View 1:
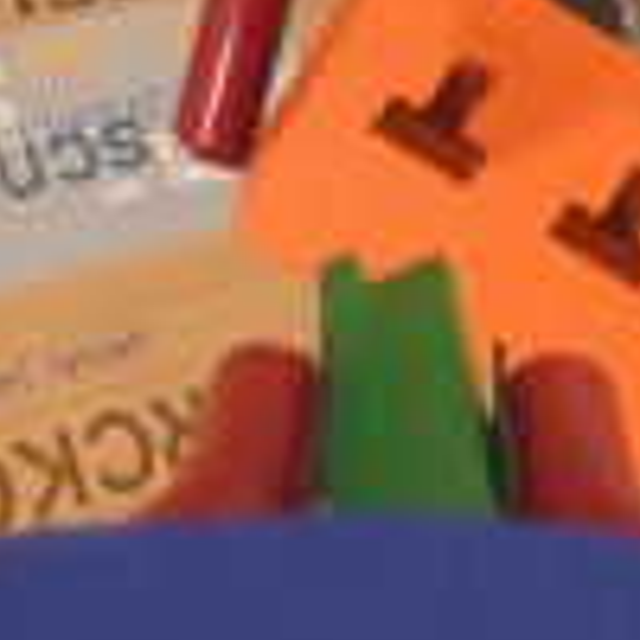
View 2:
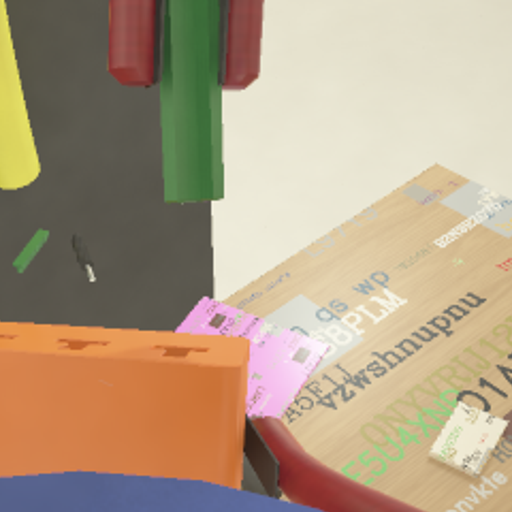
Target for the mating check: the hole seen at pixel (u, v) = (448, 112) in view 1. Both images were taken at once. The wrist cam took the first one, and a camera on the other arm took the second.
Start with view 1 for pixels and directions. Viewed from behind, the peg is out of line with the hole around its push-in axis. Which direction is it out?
Clockwise
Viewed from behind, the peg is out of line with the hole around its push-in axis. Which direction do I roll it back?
Counterclockwise
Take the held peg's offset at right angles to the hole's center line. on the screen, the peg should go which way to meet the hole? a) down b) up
b
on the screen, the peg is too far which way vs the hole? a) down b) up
a
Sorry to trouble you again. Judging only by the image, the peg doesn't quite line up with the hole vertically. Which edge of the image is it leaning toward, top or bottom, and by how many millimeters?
Bottom, 8 mm
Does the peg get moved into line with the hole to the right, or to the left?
right
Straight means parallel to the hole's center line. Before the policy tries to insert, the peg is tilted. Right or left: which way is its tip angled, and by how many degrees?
Left, 4 degrees
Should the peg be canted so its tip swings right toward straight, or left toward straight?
Right
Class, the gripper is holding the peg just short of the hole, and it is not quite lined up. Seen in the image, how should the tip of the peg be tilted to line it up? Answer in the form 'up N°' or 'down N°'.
down 2°
